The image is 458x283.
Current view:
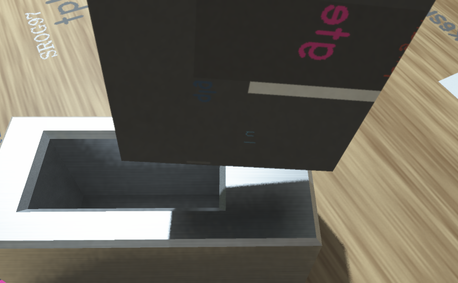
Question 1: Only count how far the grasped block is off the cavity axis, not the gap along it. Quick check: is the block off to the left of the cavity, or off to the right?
It's off to the right.
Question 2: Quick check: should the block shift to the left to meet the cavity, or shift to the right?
It should shift to the left.
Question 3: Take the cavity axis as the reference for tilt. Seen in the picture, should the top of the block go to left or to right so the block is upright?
left
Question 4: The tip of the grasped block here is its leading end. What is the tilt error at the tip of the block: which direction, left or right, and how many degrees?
Left, 5°
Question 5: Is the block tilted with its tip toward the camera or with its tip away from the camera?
It's tilted 3° with its tip away from the camera.
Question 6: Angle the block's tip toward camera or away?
toward
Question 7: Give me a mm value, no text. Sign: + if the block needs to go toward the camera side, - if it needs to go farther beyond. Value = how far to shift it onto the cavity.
-8.1
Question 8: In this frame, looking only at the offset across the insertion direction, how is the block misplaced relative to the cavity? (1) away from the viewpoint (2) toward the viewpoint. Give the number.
2
